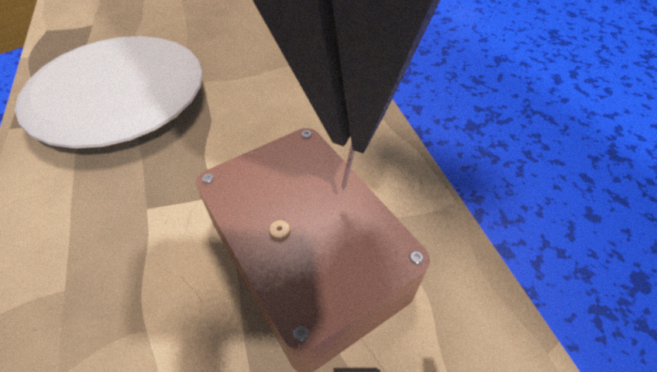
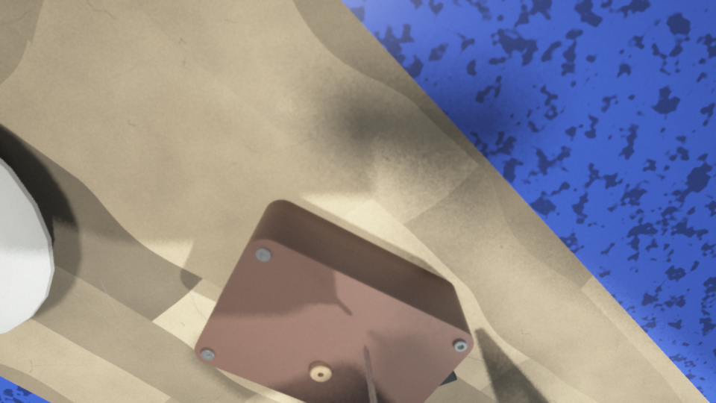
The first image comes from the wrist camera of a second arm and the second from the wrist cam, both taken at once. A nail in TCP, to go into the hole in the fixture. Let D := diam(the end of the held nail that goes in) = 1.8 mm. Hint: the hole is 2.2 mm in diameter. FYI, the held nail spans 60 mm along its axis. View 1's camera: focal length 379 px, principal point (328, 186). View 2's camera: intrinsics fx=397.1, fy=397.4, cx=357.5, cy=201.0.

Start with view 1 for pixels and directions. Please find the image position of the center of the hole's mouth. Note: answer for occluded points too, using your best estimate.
(279, 228)
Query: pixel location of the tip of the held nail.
(342, 190)
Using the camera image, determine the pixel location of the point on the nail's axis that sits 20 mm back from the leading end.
(351, 152)
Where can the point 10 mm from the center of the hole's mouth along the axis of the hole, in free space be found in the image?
(276, 213)
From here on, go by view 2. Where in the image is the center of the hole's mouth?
(320, 374)
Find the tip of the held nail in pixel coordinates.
(364, 345)
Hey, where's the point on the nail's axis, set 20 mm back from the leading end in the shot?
(372, 394)
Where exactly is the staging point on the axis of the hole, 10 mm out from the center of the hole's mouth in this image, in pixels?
(318, 398)
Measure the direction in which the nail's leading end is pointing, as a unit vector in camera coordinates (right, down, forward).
[-0.09, -0.34, 0.94]
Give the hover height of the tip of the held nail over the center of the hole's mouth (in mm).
7.5 mm
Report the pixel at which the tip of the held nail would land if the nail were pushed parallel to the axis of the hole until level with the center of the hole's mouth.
(364, 328)
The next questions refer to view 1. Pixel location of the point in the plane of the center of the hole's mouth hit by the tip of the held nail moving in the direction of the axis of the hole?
(342, 202)
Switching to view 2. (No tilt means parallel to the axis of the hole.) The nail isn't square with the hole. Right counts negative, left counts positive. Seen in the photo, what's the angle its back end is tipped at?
-4.8°
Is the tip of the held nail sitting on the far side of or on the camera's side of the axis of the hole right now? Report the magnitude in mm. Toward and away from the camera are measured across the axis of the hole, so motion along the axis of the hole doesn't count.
camera's side, 22.3 mm
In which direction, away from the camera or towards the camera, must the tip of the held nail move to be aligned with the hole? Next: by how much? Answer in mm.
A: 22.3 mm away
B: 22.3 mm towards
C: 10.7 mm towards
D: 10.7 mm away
A
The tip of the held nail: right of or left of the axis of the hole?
right
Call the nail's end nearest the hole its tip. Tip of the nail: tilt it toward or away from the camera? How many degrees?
Toward, 4.9°
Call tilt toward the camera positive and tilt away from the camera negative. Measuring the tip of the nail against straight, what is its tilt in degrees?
-4.9°
